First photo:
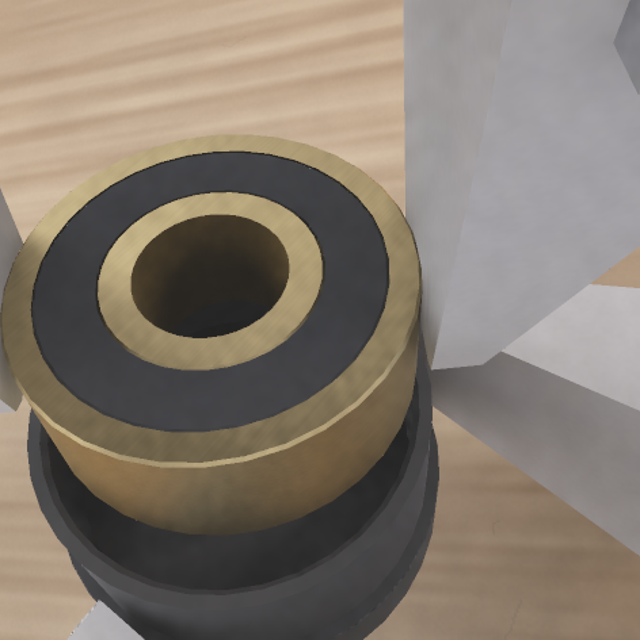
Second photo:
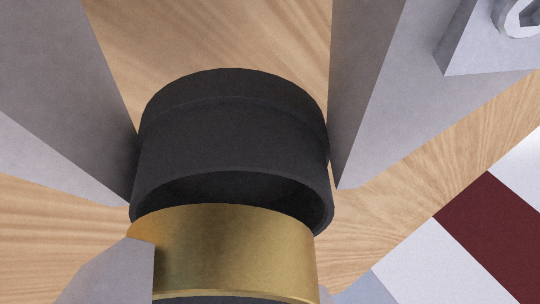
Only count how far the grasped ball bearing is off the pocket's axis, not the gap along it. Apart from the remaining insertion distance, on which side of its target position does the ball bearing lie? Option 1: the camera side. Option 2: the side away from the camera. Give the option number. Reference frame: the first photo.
2
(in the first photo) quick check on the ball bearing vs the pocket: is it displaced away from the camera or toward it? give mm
away from the camera, 2 mm
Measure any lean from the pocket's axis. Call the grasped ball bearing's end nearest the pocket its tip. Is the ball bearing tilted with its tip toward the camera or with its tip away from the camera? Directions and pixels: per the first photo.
It's tilted 1.6° with its tip toward the camera.
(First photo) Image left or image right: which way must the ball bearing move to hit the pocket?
Image left
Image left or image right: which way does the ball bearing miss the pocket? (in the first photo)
Image right
